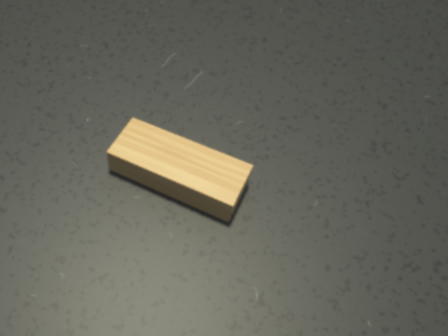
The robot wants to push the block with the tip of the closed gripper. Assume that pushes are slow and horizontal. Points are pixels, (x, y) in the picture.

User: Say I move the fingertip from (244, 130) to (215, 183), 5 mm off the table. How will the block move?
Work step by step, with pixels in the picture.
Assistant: In the picture, it goes mostly down.
The center of mass is at (178, 167).
The push's line passes right of the center of mass.
Pushing down, right of the center of mass, turns it clockwise.
Answer: It slides, and turns clockwise by about 40° (seen from above).
